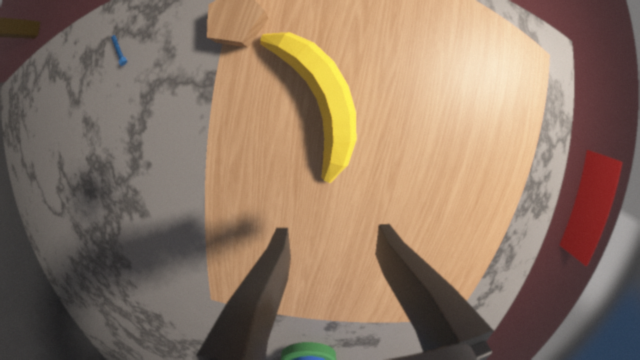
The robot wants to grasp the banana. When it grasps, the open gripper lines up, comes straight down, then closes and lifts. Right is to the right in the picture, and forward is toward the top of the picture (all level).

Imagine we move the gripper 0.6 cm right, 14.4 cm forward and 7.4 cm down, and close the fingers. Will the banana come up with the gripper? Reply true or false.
false

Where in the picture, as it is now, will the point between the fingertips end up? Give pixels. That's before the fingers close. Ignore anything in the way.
[335, 26]
